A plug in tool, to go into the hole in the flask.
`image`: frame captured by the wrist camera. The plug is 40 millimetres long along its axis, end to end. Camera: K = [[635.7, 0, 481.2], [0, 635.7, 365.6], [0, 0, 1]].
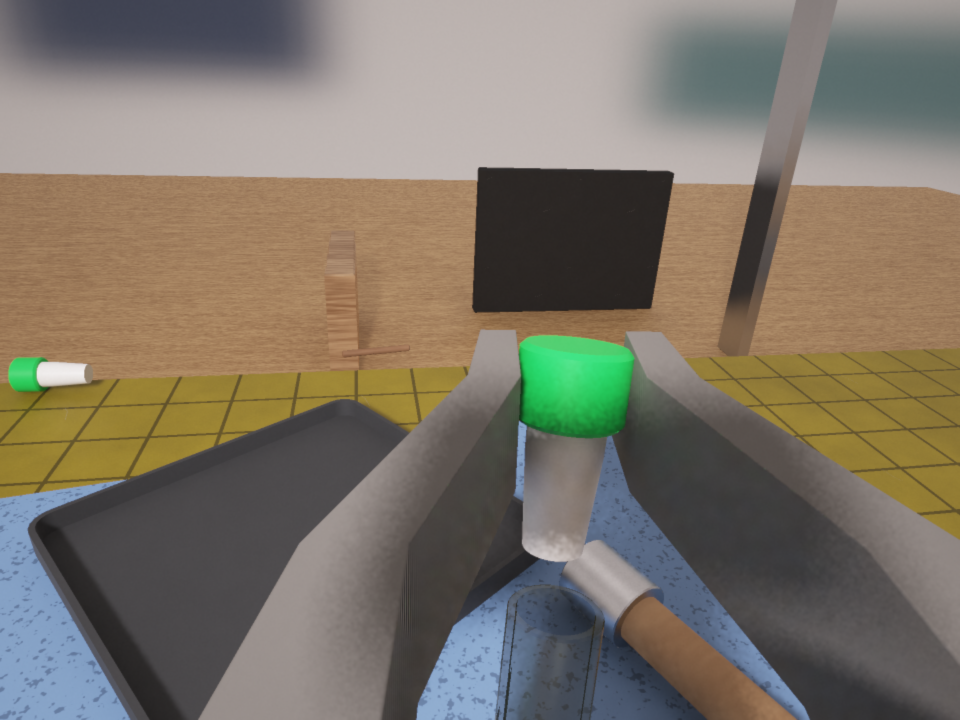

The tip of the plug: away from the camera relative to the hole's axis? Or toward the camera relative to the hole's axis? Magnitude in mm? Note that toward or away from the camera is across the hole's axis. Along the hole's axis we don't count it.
away, 4.1 mm
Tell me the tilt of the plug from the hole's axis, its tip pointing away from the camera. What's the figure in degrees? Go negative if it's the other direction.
0
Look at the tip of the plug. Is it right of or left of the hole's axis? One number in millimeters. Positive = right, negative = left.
-2.2
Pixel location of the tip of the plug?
(552, 546)
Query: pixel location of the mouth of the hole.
(555, 610)
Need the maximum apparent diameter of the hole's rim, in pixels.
81 px
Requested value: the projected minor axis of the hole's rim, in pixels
45 px
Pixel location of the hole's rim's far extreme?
(558, 589)
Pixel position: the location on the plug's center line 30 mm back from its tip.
(570, 396)
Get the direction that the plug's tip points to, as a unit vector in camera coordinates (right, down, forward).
[-0.09, 0.97, 0.20]
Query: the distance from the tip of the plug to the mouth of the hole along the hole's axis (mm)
10.9 mm
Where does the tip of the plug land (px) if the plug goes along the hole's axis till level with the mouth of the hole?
(546, 596)
